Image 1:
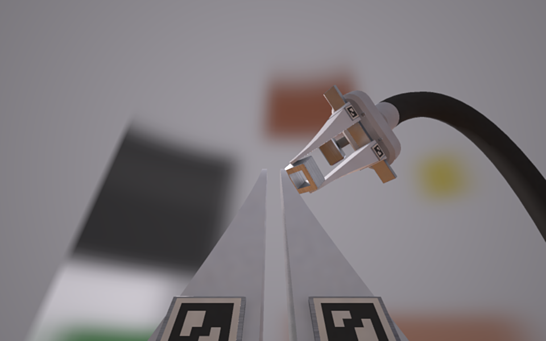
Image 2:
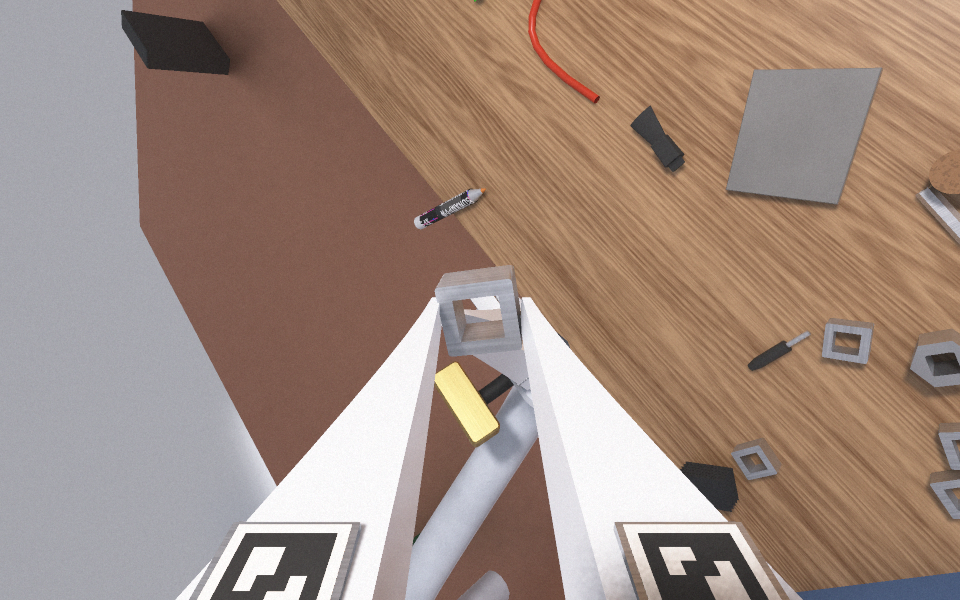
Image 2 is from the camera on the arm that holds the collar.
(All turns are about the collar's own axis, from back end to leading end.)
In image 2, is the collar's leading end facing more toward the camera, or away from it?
Away
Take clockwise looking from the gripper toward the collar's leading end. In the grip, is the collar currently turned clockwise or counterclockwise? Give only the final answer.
Counterclockwise
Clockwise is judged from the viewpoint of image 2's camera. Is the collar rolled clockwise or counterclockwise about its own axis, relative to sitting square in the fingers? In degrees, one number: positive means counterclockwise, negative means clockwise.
10
